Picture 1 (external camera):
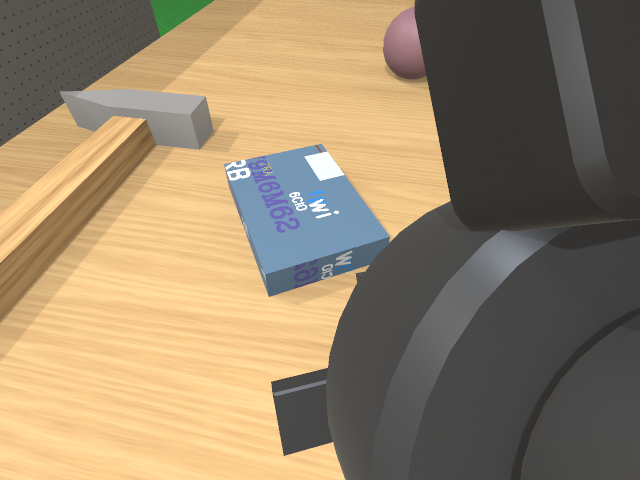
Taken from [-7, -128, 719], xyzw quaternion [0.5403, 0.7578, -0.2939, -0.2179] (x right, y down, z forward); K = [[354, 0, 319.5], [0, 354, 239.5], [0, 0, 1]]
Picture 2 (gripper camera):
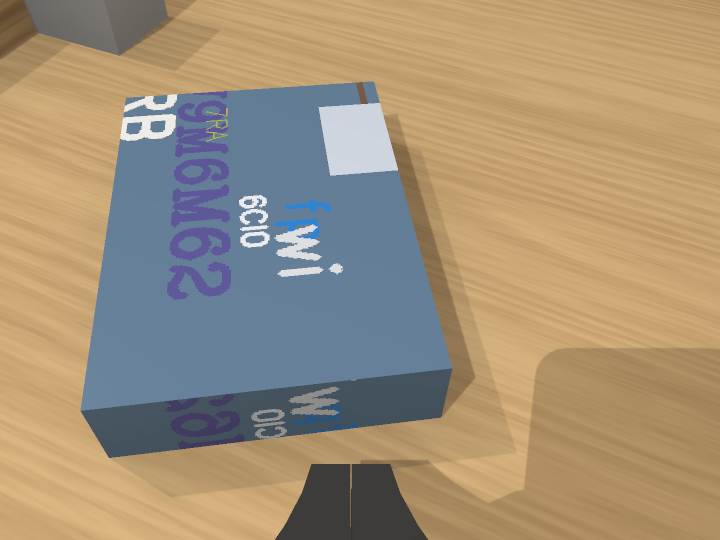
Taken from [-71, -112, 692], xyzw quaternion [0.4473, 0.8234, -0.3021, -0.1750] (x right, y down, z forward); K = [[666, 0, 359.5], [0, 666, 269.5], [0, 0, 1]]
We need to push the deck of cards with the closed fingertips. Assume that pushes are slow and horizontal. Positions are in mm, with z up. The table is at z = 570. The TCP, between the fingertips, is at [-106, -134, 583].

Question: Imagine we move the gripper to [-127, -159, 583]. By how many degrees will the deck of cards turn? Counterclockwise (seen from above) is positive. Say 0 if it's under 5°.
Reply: 0

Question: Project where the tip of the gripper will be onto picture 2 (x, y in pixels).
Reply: [303, 354]

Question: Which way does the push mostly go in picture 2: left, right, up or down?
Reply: up
